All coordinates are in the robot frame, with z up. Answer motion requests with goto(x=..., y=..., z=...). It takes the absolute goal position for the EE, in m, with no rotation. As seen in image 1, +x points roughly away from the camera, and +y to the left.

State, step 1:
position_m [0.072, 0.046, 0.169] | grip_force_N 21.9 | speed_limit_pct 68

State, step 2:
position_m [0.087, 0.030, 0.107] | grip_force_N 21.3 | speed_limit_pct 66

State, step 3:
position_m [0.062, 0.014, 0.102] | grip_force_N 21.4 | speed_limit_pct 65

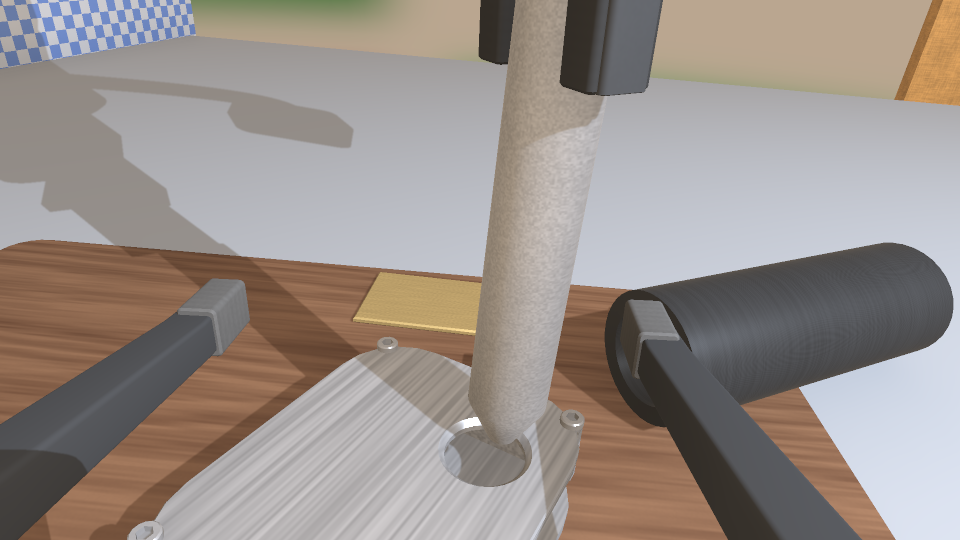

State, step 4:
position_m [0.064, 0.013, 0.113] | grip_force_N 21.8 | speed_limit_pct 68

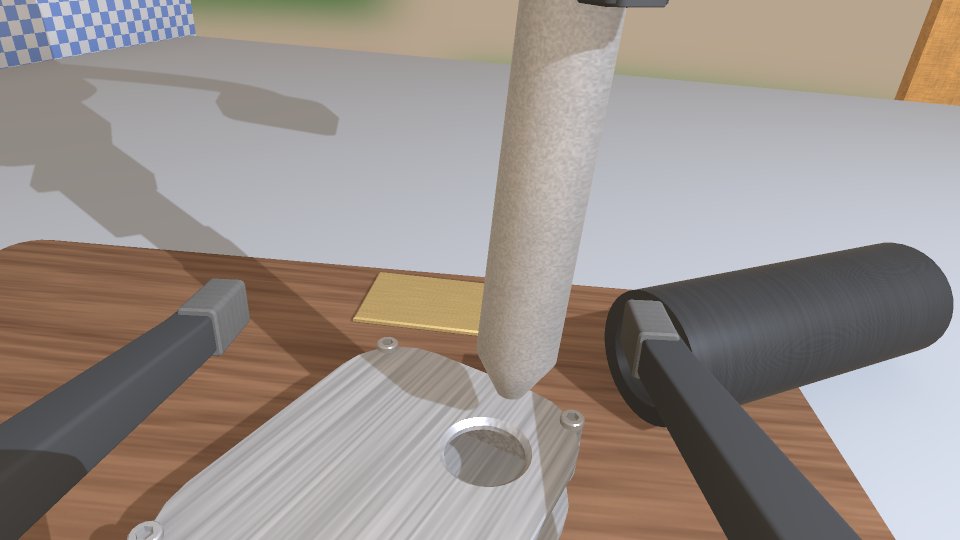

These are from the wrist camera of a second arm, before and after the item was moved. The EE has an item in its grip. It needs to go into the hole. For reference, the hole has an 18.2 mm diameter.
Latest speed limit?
68%
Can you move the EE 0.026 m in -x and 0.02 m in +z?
goto(x=0.038, y=0.013, z=0.133)
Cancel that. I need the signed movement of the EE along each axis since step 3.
[0.002, -0.001, 0.011]
